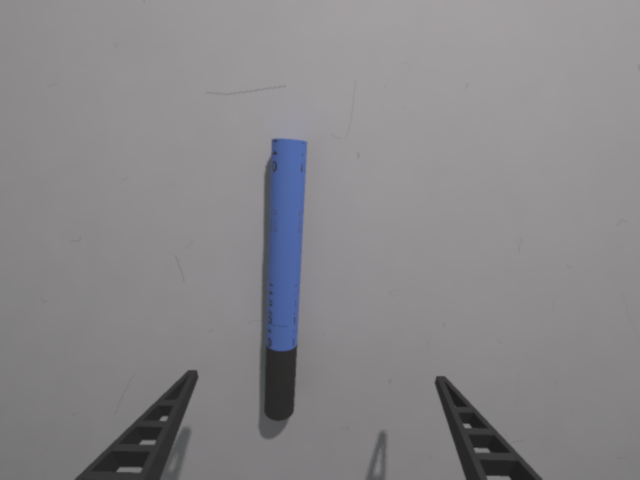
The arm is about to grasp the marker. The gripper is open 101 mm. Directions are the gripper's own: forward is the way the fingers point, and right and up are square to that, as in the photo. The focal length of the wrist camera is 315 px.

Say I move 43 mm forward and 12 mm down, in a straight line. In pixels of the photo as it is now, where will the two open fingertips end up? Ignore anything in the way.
(228, 323) and (407, 328)

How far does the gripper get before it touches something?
About 37 mm
